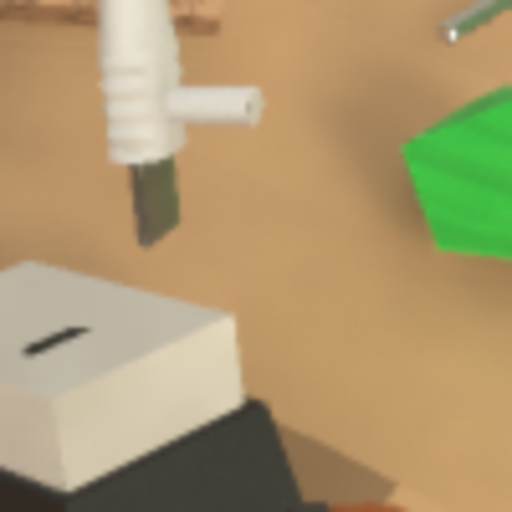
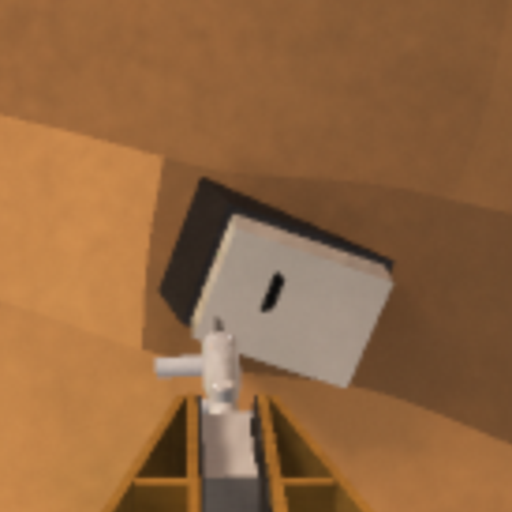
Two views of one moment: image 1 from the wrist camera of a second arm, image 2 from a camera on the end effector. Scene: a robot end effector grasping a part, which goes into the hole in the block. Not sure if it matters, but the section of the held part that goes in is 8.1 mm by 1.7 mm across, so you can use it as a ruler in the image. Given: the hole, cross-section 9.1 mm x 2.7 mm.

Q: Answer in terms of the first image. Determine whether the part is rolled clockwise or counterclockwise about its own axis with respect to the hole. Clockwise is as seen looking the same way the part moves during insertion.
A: Counterclockwise
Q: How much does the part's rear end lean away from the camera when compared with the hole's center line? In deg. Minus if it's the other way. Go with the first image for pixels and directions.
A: 1
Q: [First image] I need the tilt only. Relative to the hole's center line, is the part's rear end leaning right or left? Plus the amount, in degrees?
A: Right, 1°
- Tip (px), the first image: (157, 235)
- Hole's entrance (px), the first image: (54, 340)
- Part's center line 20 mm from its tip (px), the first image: (137, 44)
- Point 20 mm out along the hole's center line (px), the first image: (26, 160)
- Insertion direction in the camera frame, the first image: [0.17, 0.89, 0.42]
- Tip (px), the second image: (219, 334)
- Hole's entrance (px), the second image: (273, 293)
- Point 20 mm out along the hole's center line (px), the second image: (282, 330)
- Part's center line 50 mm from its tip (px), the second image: (227, 464)
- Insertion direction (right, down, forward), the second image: [-0.02, -0.33, 0.94]
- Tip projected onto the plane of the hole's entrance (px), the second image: (216, 314)
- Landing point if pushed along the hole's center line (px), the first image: (170, 330)
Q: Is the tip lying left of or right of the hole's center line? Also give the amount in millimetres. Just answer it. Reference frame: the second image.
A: Left, 12.2 mm
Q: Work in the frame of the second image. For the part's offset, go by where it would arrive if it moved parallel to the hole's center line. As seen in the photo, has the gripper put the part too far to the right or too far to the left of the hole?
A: It has put it too far to the left.
